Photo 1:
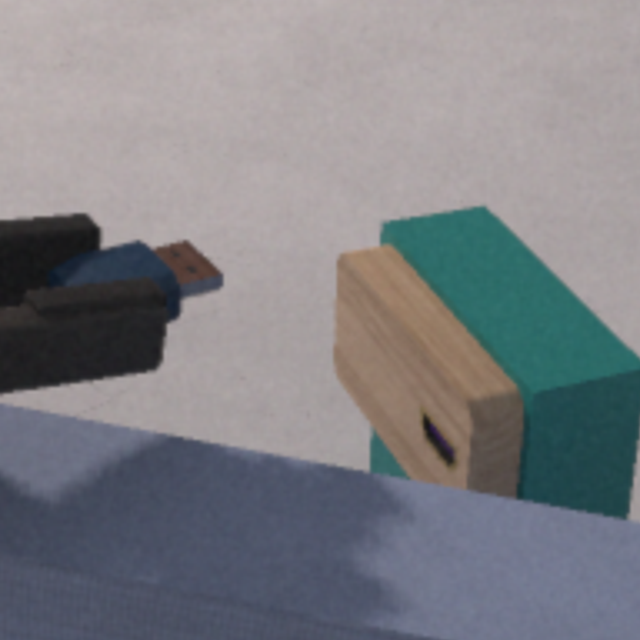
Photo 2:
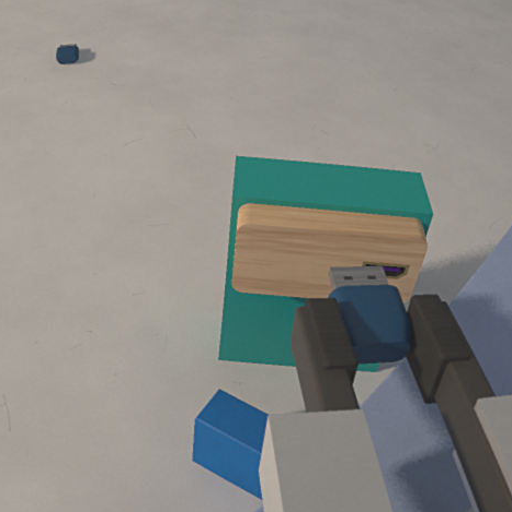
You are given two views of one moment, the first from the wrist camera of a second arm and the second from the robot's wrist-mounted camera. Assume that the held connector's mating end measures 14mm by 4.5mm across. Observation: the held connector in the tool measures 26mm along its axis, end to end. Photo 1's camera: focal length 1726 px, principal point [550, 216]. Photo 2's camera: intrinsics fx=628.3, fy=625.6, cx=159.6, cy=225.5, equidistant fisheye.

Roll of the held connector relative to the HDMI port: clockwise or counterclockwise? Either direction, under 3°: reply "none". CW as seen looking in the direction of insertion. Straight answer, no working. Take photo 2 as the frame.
none

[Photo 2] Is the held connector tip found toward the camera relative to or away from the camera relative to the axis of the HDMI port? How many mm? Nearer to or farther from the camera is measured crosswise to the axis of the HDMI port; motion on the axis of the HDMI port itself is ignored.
Toward, 38.7 mm

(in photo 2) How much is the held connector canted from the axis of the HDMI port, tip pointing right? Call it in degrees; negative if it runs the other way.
-8

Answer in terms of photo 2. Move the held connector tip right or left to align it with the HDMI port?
Right

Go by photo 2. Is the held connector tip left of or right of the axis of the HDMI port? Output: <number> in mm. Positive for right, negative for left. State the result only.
-8.8
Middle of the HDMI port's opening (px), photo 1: [438, 441]
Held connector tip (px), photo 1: [206, 267]
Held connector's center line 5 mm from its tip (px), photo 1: [180, 273]
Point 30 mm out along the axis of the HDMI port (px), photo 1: [287, 476]
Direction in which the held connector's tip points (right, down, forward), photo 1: [0.80, -0.22, 0.56]
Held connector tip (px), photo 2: [354, 272]
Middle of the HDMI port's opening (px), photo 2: [384, 270]
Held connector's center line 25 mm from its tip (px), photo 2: [377, 348]
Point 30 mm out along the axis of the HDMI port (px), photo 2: [394, 338]
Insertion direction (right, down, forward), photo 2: [0.15, -0.64, 0.76]
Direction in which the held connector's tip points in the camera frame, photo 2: [0.00, -0.65, 0.76]
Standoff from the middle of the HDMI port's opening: 38.2 mm
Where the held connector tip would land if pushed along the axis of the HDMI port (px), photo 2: [342, 184]
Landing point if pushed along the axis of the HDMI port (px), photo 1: [402, 234]
